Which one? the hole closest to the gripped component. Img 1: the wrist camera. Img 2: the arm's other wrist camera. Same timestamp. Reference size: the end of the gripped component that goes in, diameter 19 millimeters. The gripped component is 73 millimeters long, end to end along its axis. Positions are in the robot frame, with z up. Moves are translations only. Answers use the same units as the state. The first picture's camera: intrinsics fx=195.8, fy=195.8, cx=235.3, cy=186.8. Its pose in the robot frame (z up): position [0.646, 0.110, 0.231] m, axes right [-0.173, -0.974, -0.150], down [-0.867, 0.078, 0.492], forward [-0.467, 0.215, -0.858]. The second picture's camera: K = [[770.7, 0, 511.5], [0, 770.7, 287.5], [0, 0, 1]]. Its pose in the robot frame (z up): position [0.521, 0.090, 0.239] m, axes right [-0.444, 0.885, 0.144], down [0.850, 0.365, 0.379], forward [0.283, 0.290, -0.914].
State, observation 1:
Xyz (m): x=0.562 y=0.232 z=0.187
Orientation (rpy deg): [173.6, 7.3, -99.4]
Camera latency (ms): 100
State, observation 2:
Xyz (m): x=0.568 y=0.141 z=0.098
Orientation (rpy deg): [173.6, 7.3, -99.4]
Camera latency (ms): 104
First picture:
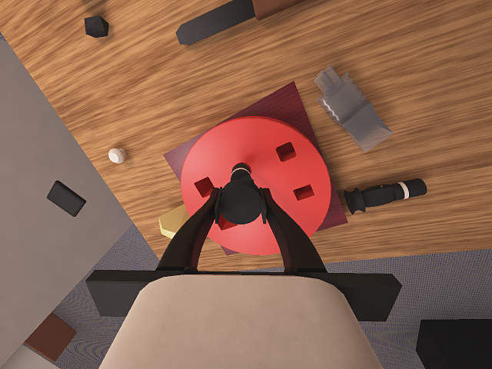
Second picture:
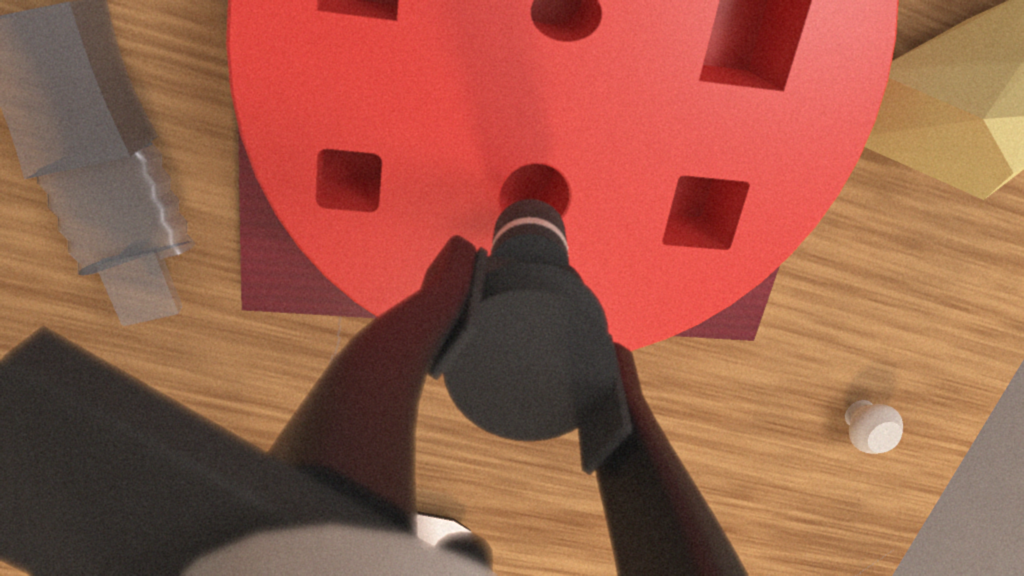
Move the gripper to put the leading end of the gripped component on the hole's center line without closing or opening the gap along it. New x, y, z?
x=0.563 y=0.143 z=0.098

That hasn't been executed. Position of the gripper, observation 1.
x=0.562 y=0.232 z=0.187

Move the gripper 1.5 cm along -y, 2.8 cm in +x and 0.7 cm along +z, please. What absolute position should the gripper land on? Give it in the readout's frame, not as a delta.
x=0.596 y=0.126 z=0.105
